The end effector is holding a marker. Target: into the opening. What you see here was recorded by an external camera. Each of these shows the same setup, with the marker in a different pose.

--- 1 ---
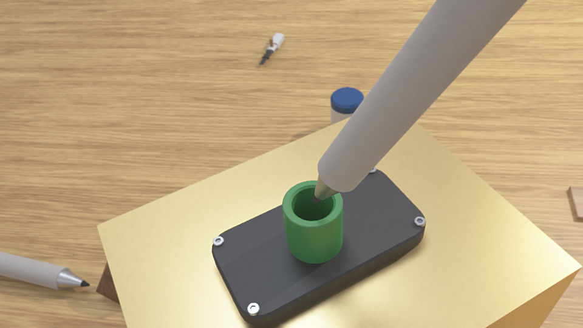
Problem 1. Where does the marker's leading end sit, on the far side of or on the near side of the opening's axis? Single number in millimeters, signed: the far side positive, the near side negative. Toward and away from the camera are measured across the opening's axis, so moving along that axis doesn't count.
-6
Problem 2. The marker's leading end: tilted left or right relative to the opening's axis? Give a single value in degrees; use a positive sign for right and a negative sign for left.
-25
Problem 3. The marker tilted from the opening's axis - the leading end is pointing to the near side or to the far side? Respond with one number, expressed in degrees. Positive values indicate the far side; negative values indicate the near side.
10
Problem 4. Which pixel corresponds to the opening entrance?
(312, 202)

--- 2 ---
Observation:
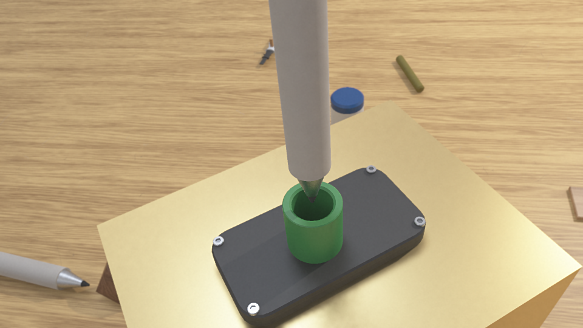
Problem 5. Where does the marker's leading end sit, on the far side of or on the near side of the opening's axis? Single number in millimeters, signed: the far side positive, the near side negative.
0
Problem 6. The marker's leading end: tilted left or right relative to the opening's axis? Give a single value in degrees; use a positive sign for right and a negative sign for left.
0
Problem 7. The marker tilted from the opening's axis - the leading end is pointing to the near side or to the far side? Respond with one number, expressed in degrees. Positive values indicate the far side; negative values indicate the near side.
0
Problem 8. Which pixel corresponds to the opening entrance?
(312, 202)

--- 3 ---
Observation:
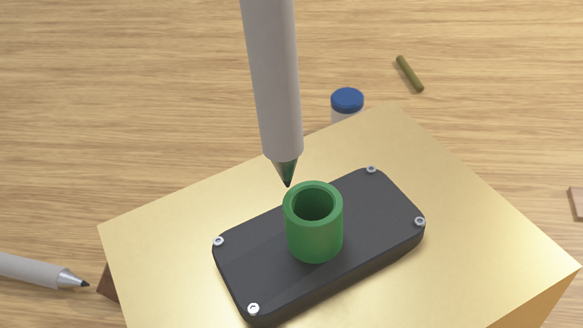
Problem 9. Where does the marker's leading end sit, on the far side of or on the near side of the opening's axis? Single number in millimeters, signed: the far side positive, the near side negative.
8
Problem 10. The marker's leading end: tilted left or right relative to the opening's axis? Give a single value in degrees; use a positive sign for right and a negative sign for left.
0
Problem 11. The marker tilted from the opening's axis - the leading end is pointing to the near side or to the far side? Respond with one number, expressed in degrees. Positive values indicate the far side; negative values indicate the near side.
-3
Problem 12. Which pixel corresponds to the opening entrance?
(312, 202)
